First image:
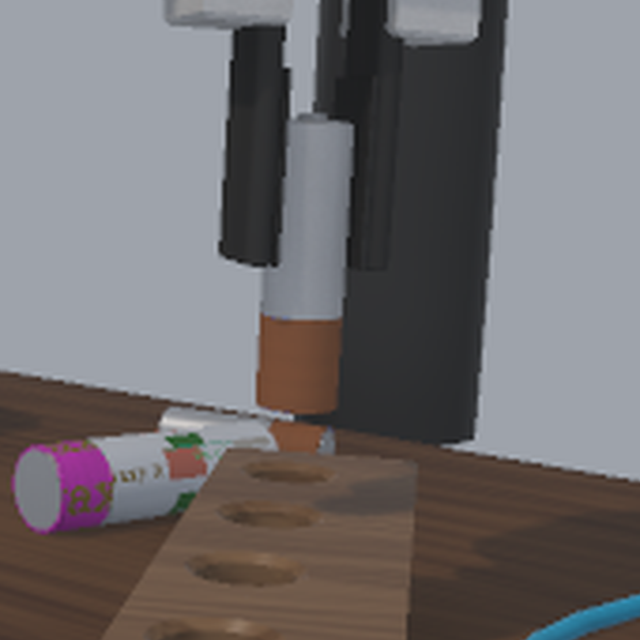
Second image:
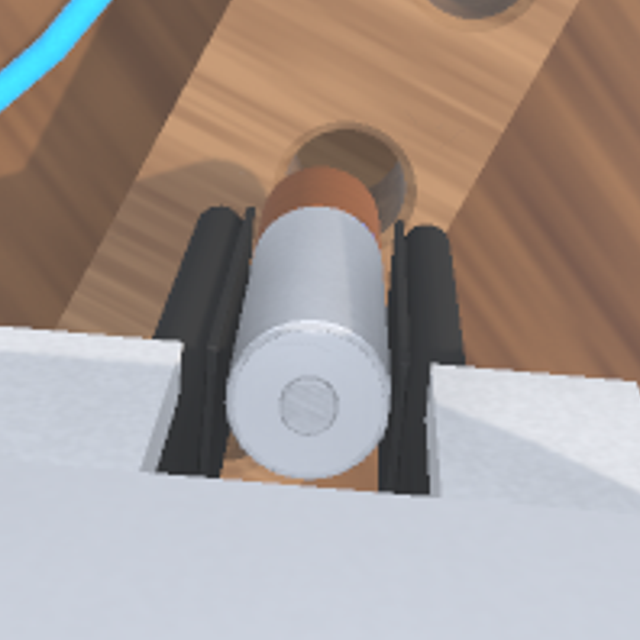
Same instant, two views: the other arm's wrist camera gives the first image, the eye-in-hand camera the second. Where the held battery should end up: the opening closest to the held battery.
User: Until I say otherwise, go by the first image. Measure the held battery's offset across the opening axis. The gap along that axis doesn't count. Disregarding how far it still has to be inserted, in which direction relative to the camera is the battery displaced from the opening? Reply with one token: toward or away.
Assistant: toward
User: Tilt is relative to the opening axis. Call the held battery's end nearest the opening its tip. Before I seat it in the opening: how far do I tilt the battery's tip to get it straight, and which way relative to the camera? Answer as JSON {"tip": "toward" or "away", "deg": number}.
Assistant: {"tip": "toward", "deg": 2.1}
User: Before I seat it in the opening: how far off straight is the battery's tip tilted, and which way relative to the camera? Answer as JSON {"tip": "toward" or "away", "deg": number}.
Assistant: {"tip": "away", "deg": 2.1}
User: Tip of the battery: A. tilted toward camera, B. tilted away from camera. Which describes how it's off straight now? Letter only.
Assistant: B
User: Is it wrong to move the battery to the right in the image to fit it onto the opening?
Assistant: Yes
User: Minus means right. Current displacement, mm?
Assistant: -3.3 mm
